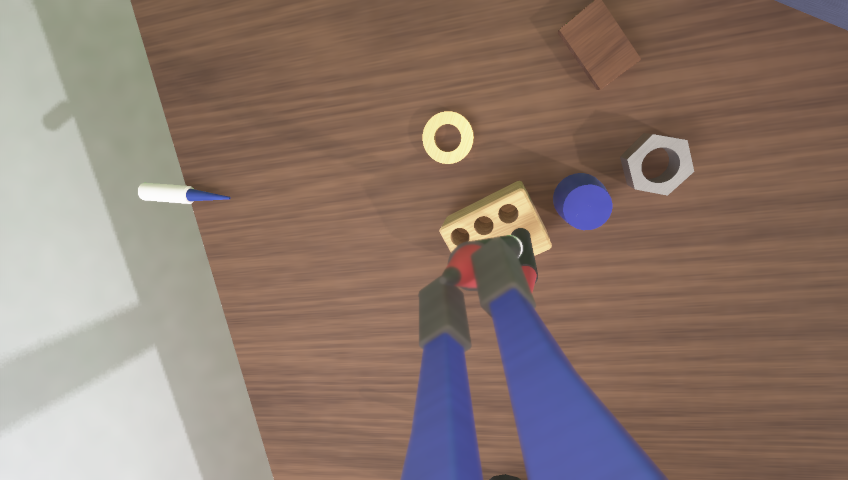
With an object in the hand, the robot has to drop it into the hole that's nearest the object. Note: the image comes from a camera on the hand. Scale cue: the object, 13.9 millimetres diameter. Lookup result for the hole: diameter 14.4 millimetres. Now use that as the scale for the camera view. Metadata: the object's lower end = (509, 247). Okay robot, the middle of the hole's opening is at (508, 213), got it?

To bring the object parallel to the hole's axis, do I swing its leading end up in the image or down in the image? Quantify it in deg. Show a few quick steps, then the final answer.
Leading end at (509, 247)
50 mm back along its center line: (498, 253)
If it were straight, that would be at (510, 283)
The difference has a component of 28.1 px up in the image
At about 2.22 px/mm, that's 28.1 / 2.22 = 12.7 mm
Its tail end leans asin(12.7 / 50) = 15° that way, so its leading end points down in the image
So: up, 15°

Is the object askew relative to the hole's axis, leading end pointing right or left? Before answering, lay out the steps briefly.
Leading end at (509, 247)
50 mm back along its center line: (498, 253)
If it were straight, that would be at (510, 283)
The difference has a component of 13.7 px left
At about 2.42 px/mm, that's 13.7 / 2.42 = 5.7 mm
Its tail end leans asin(5.7 / 50) = 7° that way, so its leading end points right
So: right
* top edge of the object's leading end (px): (510, 236)
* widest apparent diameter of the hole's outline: 20 px
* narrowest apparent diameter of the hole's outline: 19 px
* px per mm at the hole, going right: 1.4
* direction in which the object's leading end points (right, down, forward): [0.29, -0.03, 0.96]

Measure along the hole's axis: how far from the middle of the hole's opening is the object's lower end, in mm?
Unclear from nearly end-on: probably 71 to 103 mm. A side view would settle it.
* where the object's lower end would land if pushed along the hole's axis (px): (508, 213)
